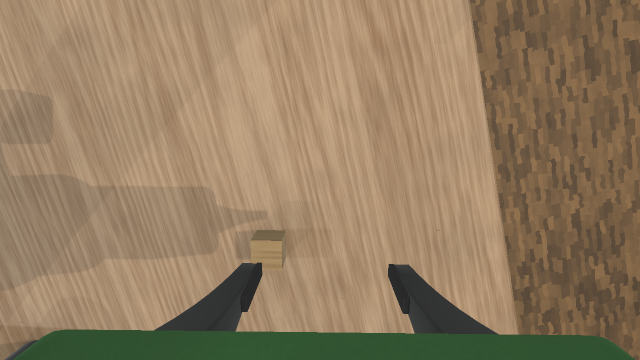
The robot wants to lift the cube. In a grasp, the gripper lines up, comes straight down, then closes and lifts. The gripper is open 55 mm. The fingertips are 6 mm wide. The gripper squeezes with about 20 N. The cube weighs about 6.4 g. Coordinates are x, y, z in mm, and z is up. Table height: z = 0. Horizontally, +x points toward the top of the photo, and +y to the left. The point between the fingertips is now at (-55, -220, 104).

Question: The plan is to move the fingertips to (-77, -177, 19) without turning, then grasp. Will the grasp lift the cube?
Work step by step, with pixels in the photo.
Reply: Open fingertips: (226, 244) and (303, 244)
Their height above the table: 19 mm
Way in: clear.
The fingers overlap it by 3 mm from their tips.
Width at the pads: 21 mm
Once gripped, the pads press on it head-on.
Weight: about 6.4 g
Center of mass: (269, 249), 7 mm horizontally from the middle of where it's gripped
The pads can hold that.
Answer: Yes
